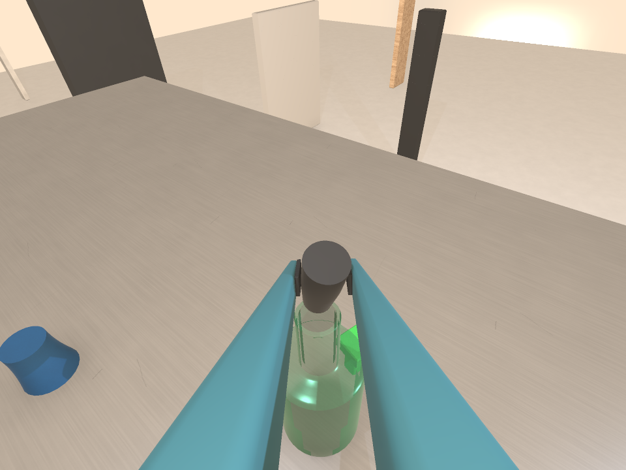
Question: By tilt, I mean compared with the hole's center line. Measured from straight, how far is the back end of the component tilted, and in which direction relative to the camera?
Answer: 16°, toward the camera

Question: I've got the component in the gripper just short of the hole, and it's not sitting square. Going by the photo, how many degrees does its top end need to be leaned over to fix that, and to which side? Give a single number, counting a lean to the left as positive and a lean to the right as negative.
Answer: 6°

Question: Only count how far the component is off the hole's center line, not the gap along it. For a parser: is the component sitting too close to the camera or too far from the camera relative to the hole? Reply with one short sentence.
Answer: It is too far from the camera.

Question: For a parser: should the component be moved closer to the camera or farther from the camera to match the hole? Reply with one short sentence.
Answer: It should be moved closer to the camera.
